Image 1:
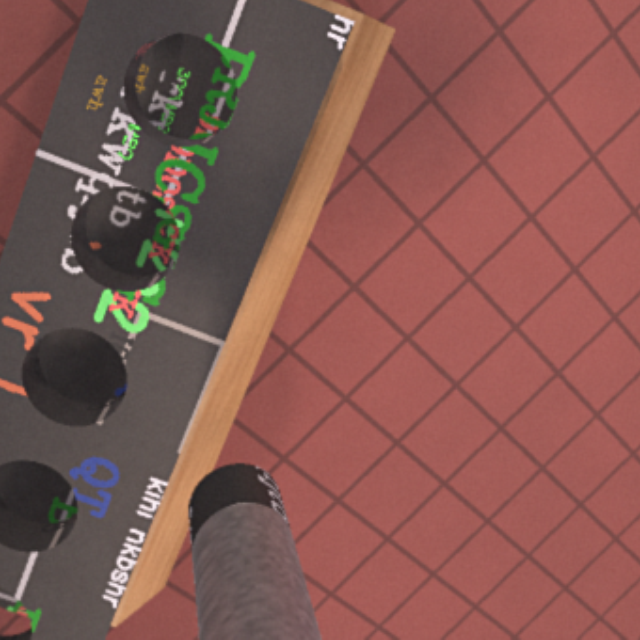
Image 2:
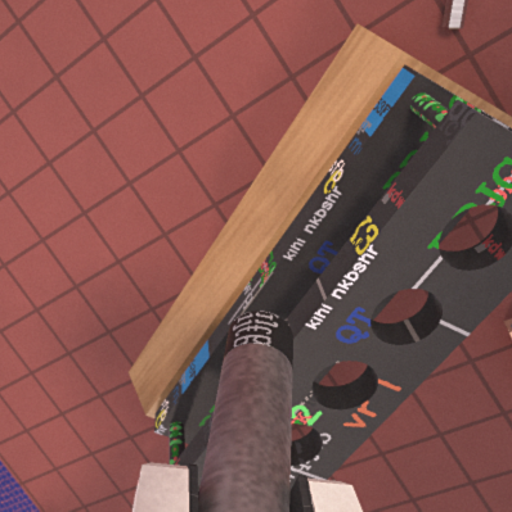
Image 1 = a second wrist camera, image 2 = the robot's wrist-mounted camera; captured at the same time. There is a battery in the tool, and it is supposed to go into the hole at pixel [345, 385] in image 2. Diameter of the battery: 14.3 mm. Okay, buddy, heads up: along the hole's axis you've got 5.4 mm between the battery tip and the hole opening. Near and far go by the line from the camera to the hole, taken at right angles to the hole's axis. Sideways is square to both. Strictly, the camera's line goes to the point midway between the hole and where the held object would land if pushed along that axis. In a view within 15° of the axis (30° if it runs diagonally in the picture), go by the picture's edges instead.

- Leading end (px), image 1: (234, 504)
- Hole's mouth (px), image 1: (74, 377)
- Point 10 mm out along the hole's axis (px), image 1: (53, 407)
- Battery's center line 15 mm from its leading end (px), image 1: (246, 566)
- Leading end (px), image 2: (260, 336)
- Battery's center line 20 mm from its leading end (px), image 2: (253, 403)
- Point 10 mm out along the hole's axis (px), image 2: (356, 418)
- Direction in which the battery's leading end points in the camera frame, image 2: [0.18, -0.43, 0.88]
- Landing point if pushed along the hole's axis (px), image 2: (257, 320)
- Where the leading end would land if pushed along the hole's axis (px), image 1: (238, 484)
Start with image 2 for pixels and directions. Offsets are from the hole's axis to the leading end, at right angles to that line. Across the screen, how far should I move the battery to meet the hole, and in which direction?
15.5 mm to the right
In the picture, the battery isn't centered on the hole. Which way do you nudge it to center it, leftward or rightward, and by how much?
Rightward, 15.5 mm
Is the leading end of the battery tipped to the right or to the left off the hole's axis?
Right
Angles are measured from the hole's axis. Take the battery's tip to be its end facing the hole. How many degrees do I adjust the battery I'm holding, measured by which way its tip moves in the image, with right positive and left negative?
-10.8°
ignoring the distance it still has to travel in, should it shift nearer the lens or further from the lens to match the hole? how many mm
further from the lens, 27.1 mm
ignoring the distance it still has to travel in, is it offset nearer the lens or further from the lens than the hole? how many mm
nearer the lens, 27.1 mm
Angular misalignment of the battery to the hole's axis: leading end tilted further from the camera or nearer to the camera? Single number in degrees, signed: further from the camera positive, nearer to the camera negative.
5.4
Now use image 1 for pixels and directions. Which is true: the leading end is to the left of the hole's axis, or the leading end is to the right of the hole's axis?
Right
